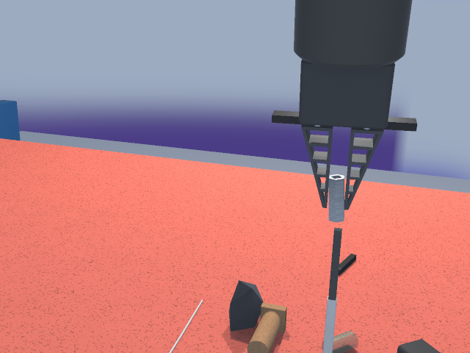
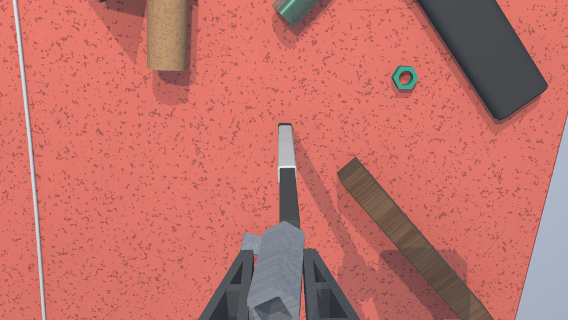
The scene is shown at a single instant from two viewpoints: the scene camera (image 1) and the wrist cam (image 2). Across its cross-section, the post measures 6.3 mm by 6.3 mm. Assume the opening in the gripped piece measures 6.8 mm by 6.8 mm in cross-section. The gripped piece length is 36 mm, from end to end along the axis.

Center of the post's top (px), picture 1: (338, 229)
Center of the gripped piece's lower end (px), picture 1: (336, 219)
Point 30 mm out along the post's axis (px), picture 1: (341, 193)
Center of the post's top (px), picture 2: (290, 230)
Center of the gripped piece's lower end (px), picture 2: (284, 241)
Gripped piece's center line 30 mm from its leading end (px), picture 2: (275, 298)
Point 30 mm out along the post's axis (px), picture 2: (292, 274)
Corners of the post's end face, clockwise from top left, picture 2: (279, 220), (300, 220), (300, 239), (279, 239)
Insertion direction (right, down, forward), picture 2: [-0.01, -0.25, 0.97]
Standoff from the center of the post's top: 8.4 mm
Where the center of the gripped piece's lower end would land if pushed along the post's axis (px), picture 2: (284, 230)
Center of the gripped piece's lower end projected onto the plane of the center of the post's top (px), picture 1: (335, 229)
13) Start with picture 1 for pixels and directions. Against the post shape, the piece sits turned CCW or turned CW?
CCW
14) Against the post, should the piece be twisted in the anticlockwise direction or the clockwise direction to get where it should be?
clockwise
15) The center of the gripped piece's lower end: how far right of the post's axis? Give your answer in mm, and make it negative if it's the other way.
-1.8
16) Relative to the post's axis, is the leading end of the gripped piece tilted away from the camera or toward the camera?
Away
